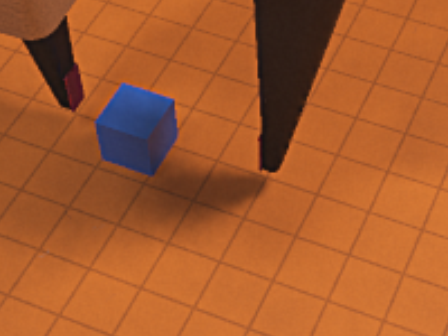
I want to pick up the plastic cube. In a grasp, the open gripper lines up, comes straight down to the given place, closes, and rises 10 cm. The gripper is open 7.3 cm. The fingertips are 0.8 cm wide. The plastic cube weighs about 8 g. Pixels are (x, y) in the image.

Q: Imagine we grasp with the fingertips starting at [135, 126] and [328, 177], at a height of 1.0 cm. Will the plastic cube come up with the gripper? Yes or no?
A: No
